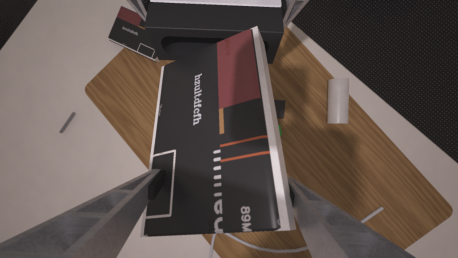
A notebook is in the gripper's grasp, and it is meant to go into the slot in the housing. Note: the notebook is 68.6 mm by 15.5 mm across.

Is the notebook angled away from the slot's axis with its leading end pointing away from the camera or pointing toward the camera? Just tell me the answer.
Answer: Away
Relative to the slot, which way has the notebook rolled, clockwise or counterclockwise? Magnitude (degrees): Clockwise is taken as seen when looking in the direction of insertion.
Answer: Counterclockwise, 27°
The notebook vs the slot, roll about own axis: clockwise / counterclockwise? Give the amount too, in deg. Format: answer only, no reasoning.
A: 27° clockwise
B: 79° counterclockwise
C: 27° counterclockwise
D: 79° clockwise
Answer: C
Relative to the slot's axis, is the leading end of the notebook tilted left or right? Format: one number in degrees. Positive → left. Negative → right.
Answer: 3
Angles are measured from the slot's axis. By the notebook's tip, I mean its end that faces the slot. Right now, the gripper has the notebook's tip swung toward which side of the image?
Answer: Left
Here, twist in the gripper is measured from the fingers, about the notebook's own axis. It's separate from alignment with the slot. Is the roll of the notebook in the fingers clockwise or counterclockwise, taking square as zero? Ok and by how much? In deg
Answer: Counterclockwise, 28°
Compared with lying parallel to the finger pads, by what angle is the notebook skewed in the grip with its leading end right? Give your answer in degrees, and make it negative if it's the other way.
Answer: -6
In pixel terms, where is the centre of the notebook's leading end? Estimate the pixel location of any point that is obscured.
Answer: (209,56)
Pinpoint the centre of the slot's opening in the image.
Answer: (215,47)
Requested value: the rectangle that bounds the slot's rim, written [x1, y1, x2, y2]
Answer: [161, 36, 268, 57]
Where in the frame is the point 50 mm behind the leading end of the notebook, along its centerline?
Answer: (210,125)
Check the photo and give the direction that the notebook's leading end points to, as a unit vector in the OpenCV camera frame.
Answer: [-0.05, -0.90, 0.44]
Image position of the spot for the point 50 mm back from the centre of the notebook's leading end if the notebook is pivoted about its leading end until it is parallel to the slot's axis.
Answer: (205,129)
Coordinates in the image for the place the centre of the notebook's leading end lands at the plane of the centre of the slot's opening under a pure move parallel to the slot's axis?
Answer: (210,47)
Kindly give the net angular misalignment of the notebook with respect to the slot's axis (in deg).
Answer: 7°
